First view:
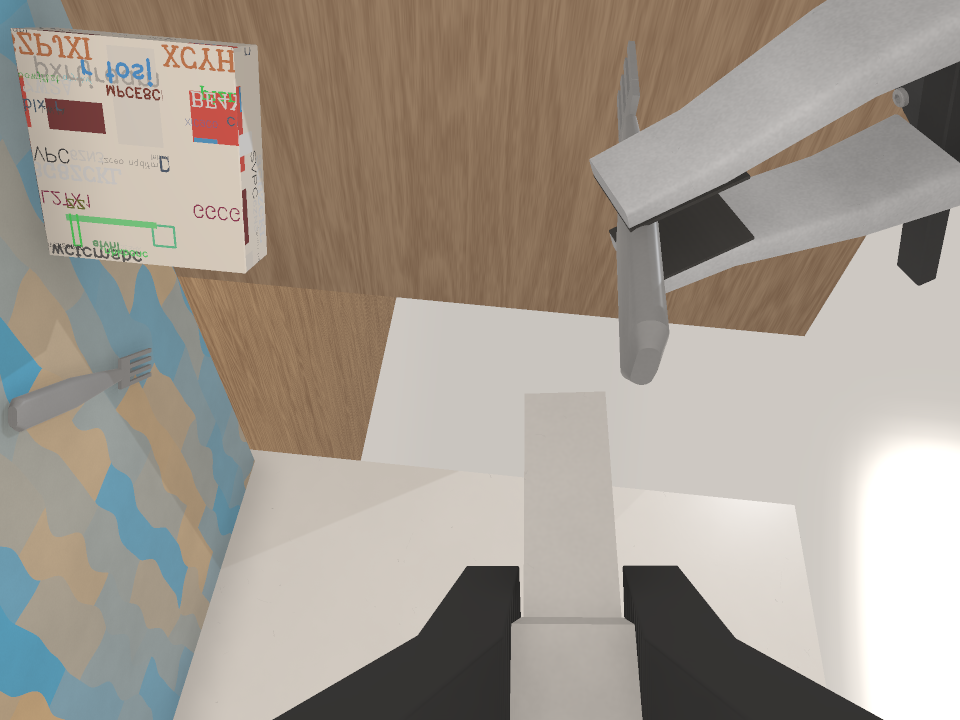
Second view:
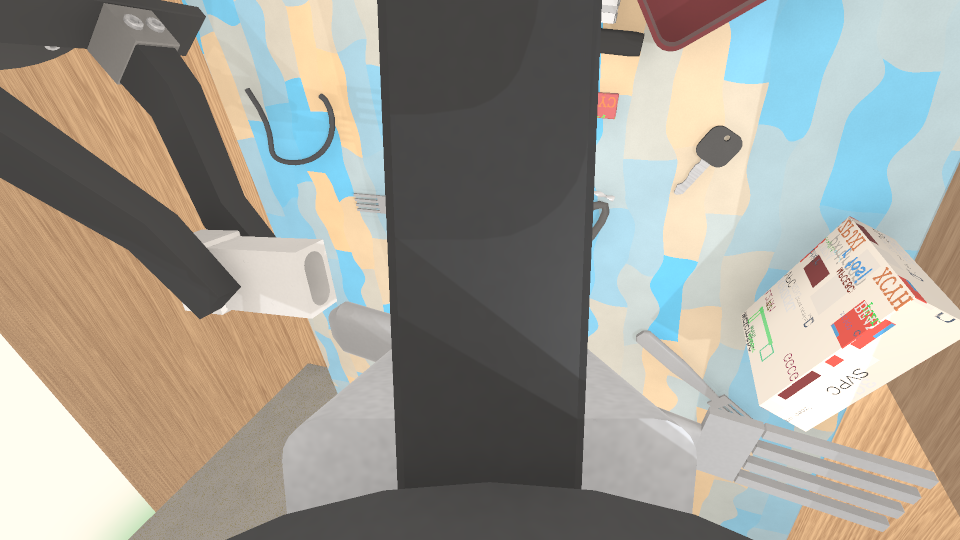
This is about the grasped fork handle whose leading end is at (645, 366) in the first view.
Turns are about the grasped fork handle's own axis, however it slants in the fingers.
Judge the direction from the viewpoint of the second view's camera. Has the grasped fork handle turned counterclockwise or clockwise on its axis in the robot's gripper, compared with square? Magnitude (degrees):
Counterclockwise, 22°

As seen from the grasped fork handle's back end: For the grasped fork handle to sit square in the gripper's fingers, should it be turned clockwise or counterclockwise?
Clockwise
